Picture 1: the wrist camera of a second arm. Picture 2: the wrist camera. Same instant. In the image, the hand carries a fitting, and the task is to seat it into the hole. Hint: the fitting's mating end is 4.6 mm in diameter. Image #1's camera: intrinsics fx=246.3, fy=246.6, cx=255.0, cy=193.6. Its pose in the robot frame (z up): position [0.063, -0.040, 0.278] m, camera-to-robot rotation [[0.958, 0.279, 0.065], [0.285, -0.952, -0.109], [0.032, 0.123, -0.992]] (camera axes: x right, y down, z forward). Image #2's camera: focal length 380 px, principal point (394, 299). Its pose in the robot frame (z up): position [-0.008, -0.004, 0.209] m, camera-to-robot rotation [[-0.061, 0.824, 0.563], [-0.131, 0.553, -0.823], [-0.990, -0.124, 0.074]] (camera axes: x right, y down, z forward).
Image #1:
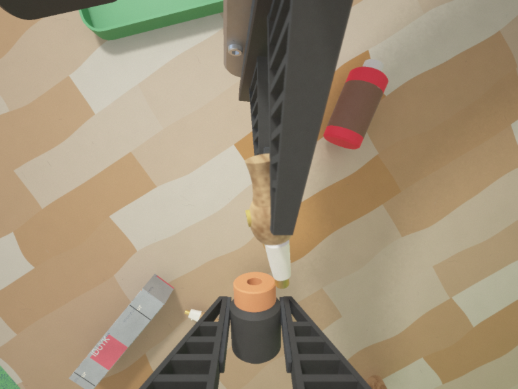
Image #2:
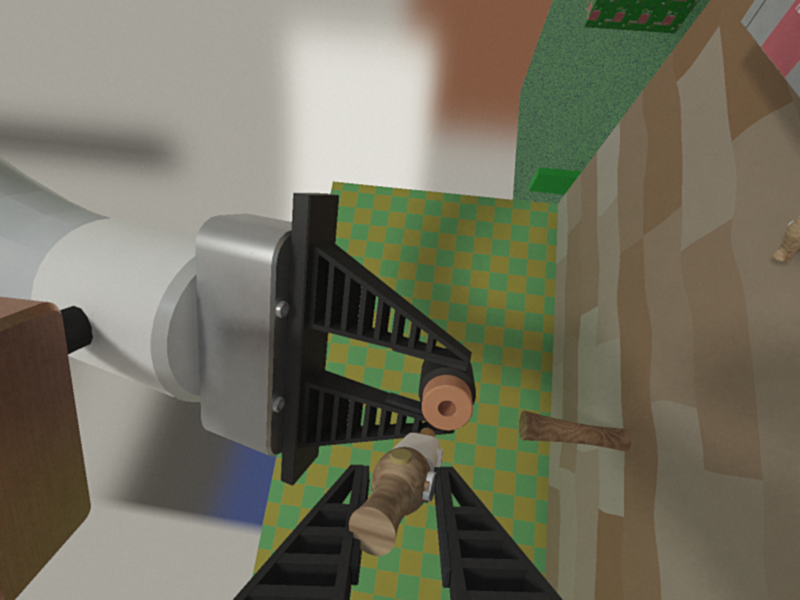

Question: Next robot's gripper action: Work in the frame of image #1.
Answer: Swing the fitting's rear end 7.4 degrees right and 13.6 degrees to the far side, pivoting on its tip. Shift the fitting 9.1 mm left and 3.7 mm to the far side. Then slide it straight in.
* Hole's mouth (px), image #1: (254, 281)
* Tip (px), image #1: (282, 283)
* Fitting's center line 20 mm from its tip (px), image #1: (273, 229)
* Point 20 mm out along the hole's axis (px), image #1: (252, 223)
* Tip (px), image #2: (427, 435)
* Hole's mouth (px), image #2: (447, 408)
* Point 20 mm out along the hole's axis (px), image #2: (447, 455)
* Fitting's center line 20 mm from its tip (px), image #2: (406, 471)
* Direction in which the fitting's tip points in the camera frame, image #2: [0.33, -0.09, 0.94]
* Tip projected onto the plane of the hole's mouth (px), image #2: (427, 433)
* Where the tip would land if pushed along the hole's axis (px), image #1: (282, 286)
